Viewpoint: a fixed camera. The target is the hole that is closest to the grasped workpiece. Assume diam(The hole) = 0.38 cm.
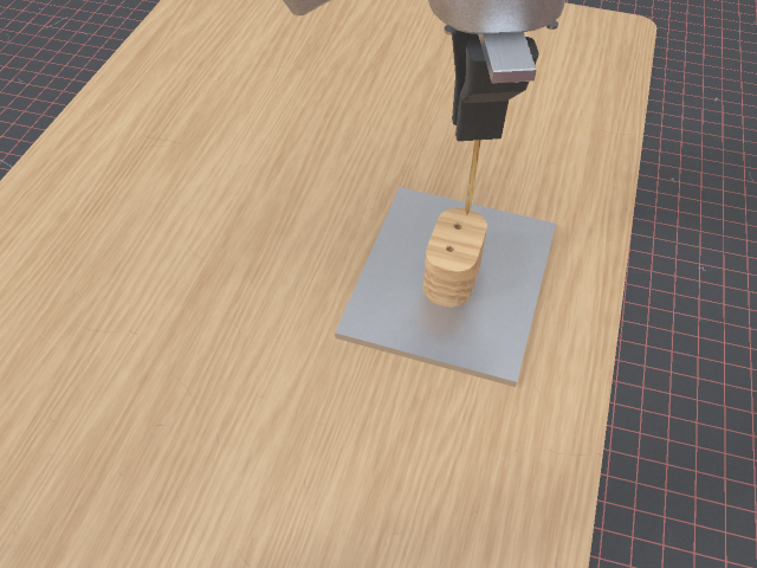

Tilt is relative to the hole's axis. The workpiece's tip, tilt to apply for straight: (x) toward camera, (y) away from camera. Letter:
y

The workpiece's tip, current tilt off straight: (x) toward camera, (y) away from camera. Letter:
x

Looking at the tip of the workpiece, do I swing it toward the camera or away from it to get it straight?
Away

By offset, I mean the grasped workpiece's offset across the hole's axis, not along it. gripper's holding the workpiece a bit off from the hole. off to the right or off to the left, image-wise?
to the right
